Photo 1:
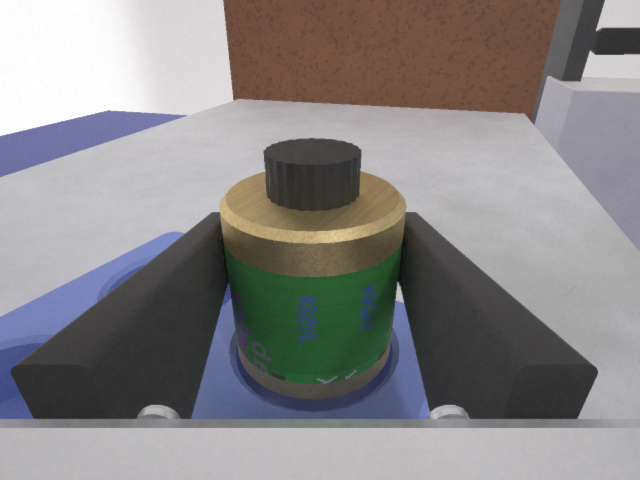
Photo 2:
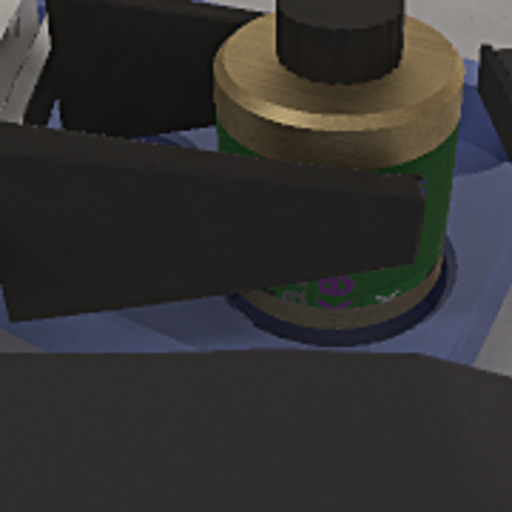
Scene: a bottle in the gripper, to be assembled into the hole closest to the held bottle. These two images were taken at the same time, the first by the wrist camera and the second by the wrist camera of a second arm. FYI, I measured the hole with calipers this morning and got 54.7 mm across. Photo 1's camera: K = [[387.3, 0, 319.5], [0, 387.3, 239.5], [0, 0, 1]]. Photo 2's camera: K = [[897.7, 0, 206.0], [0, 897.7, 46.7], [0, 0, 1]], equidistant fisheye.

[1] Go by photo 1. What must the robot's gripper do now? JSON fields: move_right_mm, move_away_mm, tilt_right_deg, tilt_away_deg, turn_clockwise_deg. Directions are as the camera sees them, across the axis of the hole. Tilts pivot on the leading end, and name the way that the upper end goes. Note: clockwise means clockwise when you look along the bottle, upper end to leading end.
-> {"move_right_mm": 0.1, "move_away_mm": 0.6, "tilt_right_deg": 0, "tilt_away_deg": 0, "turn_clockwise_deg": 0}
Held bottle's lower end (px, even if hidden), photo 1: (314,340)
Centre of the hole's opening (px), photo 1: (314,340)
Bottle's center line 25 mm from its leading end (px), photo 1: (313,281)
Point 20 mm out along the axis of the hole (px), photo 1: (314,293)
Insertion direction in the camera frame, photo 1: [0.00, 0.88, 0.48]
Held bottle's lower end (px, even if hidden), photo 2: (332,257)
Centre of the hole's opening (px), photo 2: (335,258)
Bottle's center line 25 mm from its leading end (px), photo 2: (336,173)
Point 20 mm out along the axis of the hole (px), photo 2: (337,191)
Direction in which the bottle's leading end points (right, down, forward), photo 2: [0.05, 0.88, 0.47]
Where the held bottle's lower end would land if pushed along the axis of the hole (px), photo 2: (332,258)
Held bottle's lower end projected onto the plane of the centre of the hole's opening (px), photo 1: (314,341)
